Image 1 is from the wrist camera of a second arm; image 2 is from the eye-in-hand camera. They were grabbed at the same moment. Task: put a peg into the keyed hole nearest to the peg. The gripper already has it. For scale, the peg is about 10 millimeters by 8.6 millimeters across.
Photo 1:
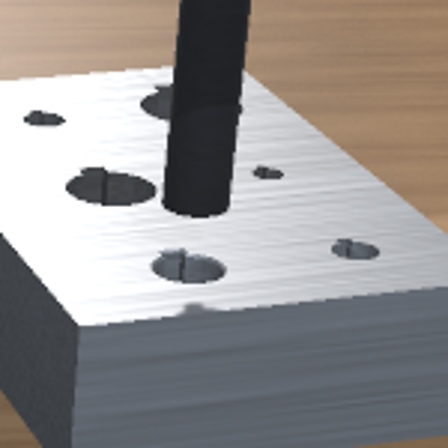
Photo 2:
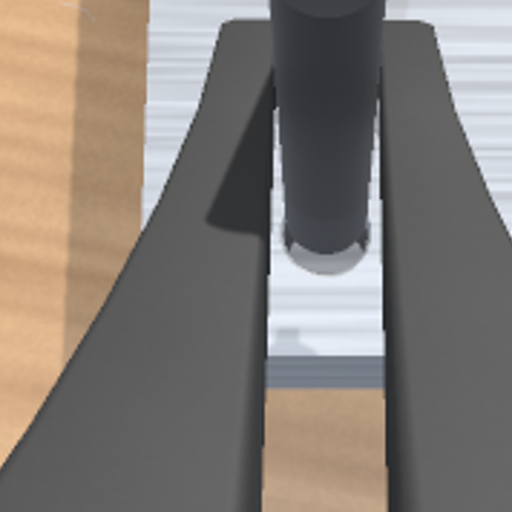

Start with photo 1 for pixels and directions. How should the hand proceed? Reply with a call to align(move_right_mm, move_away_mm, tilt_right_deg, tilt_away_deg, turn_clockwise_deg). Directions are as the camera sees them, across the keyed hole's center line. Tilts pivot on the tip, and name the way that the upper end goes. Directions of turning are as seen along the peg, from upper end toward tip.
align(-0.1, 0.0, 0, 0, 0)
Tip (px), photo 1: (195,204)
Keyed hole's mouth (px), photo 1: (188,268)
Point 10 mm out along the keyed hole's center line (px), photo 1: (195,195)
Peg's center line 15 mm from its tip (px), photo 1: (206,90)
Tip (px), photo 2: (326,213)
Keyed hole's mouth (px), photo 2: (325,232)
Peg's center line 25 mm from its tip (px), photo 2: (326,148)
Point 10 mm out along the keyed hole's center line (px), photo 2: (325,210)
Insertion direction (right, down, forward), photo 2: [-0.04, 0.31, 0.95]
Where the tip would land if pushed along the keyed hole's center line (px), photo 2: (326,233)
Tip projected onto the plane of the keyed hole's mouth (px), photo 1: (189,268)

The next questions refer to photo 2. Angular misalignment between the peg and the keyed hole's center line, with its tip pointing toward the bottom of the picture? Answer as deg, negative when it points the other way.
0
